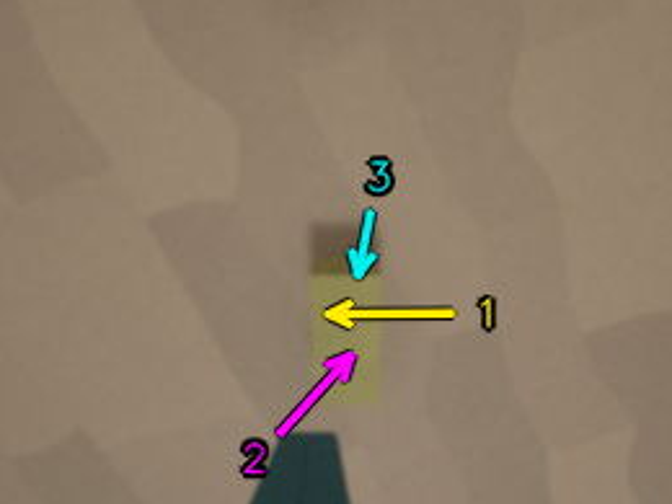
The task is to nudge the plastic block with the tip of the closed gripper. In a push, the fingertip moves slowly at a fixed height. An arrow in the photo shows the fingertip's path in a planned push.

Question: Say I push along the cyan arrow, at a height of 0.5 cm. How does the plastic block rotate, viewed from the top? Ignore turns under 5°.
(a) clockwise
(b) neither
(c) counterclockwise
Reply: b
